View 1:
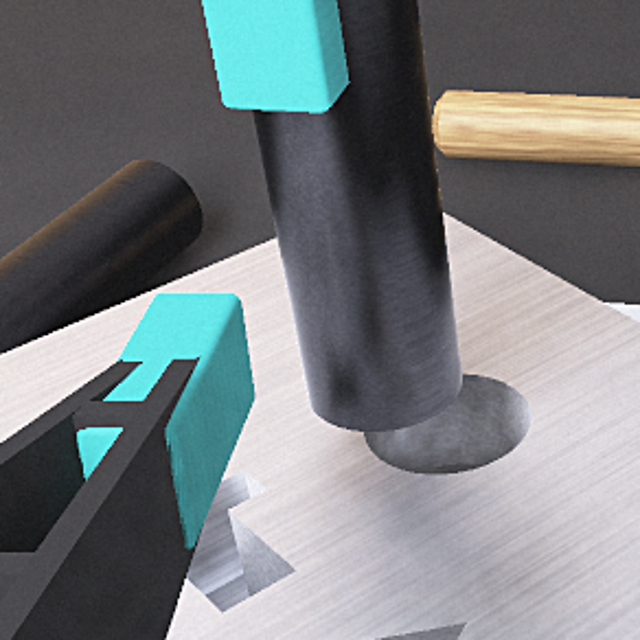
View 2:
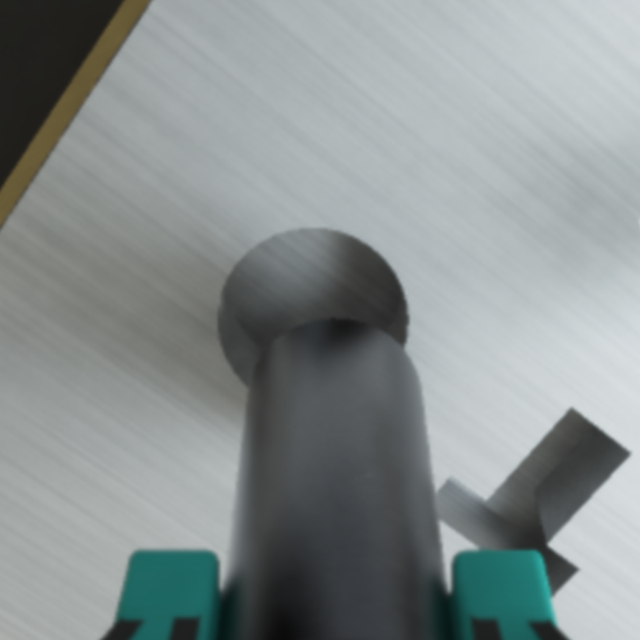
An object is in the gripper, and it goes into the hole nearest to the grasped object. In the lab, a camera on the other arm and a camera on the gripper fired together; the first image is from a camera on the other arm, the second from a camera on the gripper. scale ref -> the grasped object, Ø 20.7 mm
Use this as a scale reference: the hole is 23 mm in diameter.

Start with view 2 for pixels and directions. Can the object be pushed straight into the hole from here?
Not yet. Move the object 2.8 mm to the left and 7.1 mm nearer to the camera. Then slide it straight in.
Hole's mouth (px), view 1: (448, 422)
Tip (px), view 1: (385, 385)
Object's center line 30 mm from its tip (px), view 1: (354, 186)
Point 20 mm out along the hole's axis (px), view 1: (432, 299)
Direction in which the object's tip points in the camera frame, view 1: [0.03, 0.81, 0.58]
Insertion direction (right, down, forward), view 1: [0.03, 0.81, 0.58]
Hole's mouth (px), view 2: (313, 323)
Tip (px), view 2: (335, 402)
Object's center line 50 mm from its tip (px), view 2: (335, 611)
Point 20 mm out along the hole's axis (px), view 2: (310, 384)
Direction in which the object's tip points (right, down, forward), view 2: [0.00, -0.51, 0.86]
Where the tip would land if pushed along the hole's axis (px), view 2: (335, 379)
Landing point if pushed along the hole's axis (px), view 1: (392, 429)
